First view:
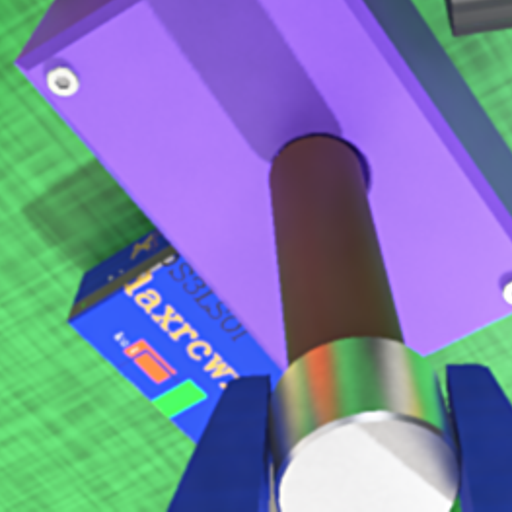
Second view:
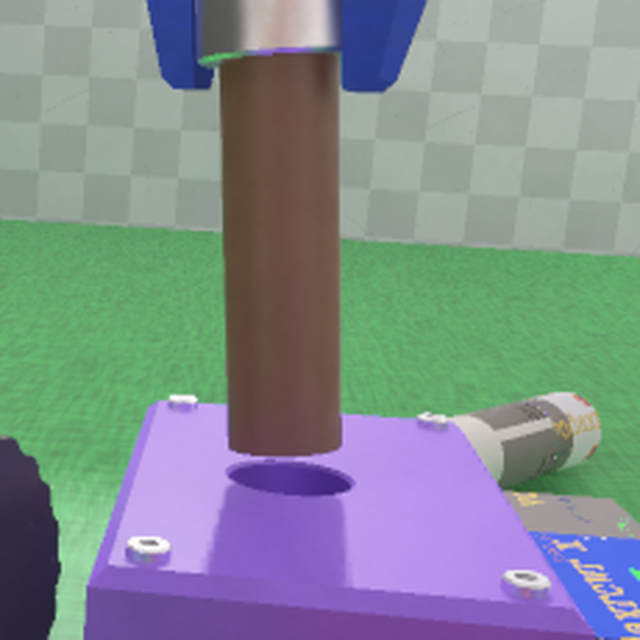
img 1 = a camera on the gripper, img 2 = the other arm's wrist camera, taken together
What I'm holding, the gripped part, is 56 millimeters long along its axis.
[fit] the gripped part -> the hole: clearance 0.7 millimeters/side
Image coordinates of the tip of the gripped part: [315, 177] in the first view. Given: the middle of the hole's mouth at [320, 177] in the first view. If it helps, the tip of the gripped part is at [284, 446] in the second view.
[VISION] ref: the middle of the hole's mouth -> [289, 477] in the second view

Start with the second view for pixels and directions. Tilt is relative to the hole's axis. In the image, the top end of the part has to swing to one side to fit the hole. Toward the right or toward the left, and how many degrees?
Toward the right, 6°

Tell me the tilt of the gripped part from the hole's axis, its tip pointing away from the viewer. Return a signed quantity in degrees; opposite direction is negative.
-3

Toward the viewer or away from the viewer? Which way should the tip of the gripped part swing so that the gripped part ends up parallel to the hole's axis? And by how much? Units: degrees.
Away, 3°

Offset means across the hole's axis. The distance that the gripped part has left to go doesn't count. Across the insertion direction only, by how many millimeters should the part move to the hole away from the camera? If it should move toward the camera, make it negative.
+3.0 mm
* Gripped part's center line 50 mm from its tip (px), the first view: [361, 437]
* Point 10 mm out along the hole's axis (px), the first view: [318, 216]
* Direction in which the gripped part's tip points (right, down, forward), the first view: [-0.13, -0.42, 0.90]
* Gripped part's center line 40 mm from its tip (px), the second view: [279, 106]
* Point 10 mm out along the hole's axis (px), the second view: [297, 398]
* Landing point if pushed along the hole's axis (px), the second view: [281, 482]
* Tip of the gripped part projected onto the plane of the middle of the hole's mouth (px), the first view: [315, 160]
